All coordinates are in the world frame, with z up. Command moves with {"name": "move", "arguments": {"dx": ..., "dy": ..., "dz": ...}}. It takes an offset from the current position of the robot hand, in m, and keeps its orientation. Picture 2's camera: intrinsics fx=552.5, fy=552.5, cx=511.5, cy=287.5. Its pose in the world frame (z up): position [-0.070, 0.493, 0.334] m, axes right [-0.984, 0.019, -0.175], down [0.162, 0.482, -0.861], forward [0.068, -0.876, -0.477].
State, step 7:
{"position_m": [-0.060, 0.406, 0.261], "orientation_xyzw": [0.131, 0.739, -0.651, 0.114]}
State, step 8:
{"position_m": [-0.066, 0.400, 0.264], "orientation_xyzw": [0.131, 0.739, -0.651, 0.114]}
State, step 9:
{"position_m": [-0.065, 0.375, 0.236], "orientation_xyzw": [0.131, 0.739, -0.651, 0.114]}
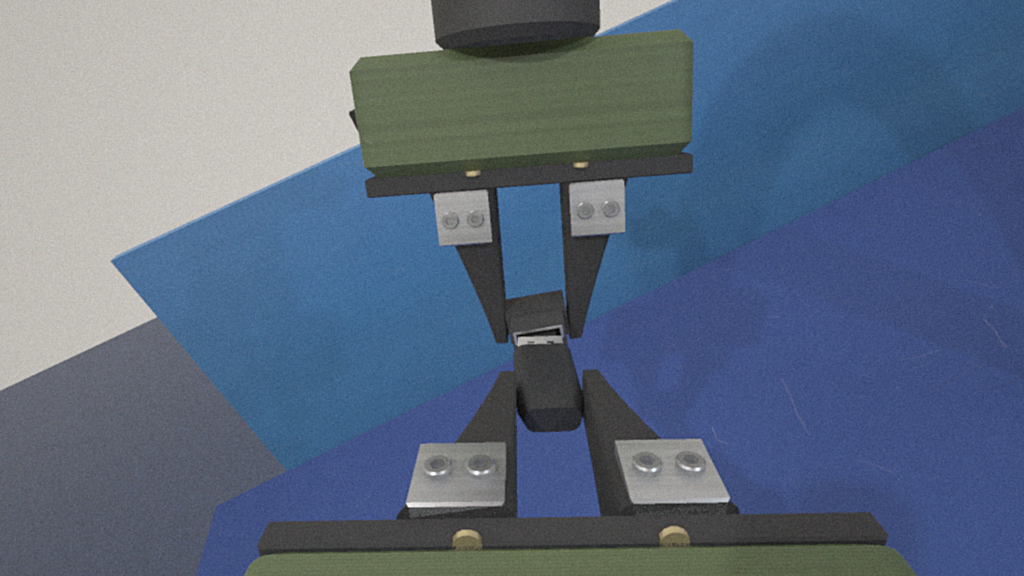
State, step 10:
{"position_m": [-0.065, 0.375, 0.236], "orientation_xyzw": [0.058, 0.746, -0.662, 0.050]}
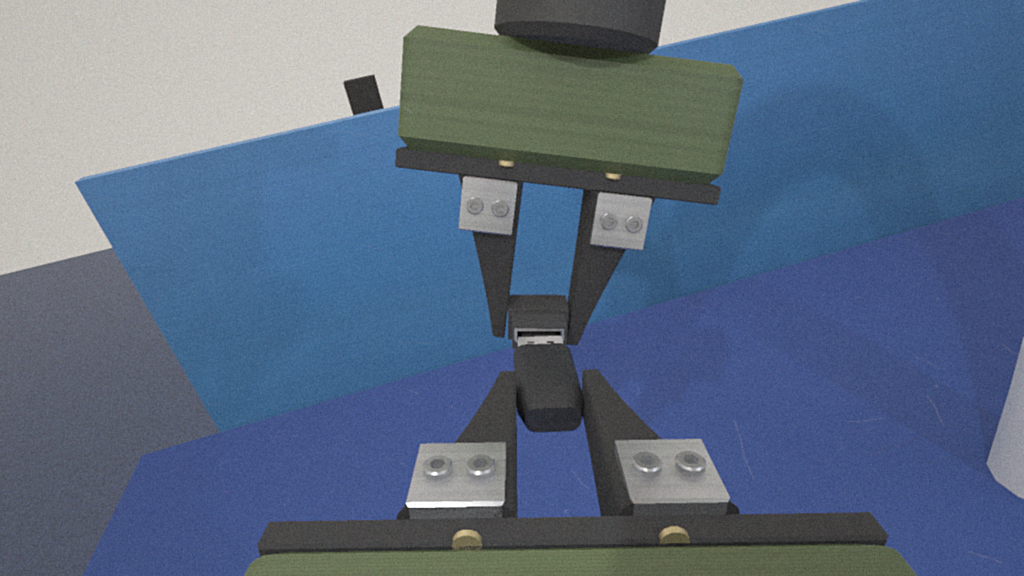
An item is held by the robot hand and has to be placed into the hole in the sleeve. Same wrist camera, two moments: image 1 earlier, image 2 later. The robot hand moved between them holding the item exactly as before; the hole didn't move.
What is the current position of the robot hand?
[-0.065, 0.375, 0.236]

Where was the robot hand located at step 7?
[-0.060, 0.406, 0.261]

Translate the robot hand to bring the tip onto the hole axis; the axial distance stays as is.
{"name": "move", "arguments": {"dx": 0.000, "dy": 0.000, "dz": 0.000}}
